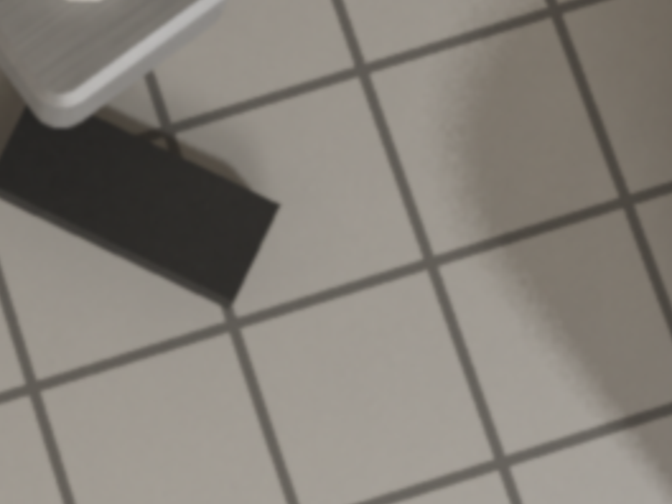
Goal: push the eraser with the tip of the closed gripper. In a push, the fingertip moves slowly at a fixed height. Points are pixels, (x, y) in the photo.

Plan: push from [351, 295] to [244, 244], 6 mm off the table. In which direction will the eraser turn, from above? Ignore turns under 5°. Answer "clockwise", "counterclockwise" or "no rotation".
no rotation
